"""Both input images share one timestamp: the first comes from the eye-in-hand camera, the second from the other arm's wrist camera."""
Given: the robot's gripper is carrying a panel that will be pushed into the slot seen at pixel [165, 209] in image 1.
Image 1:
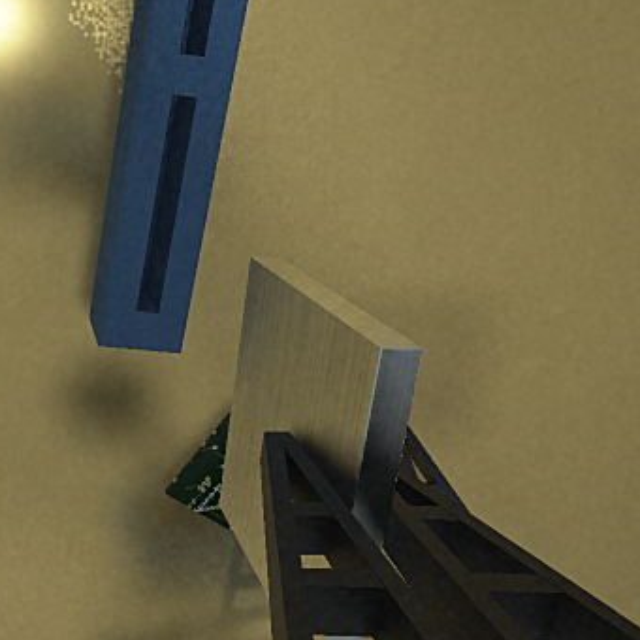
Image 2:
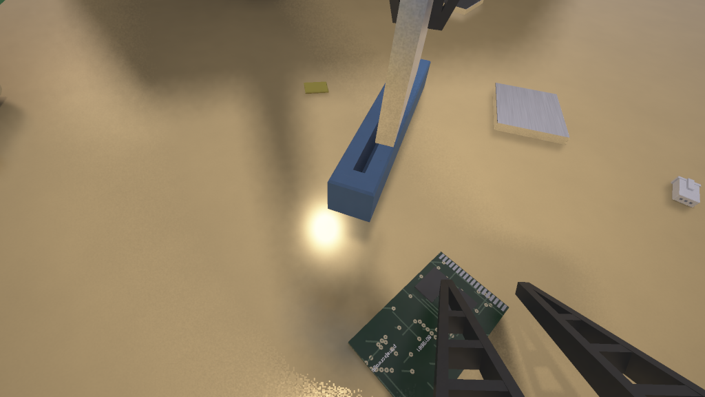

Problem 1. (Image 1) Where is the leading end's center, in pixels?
(247, 386)

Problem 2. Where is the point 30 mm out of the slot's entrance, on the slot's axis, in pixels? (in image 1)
(195, 238)

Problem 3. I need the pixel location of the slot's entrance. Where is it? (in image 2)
(376, 137)

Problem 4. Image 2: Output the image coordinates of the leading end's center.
(399, 100)

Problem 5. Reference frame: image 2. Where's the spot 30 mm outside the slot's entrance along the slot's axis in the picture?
(383, 89)

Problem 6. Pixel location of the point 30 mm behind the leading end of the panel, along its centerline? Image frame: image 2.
(418, 17)

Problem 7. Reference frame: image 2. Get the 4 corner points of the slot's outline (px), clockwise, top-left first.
(385, 108), (394, 110), (364, 173), (352, 169)

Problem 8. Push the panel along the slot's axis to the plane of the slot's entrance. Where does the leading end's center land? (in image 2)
(384, 177)

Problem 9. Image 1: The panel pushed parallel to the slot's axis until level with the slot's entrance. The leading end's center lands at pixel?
(194, 313)

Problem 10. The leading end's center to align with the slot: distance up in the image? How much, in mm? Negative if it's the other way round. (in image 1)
31

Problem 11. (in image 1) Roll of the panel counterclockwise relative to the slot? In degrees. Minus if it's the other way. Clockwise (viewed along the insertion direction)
4

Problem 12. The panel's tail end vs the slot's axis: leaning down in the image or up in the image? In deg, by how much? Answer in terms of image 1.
up, 2°

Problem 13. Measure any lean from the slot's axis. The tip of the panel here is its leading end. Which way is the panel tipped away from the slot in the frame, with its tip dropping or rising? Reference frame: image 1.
dropping

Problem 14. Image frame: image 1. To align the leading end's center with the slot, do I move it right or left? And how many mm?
left, 10 mm

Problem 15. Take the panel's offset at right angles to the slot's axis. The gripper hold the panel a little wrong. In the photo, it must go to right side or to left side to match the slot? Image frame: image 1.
Left side

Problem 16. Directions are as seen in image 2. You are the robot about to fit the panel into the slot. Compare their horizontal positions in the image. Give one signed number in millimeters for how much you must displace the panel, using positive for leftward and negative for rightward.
+8 mm

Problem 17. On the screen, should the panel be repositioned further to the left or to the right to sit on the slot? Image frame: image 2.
It should be repositioned further to the left.
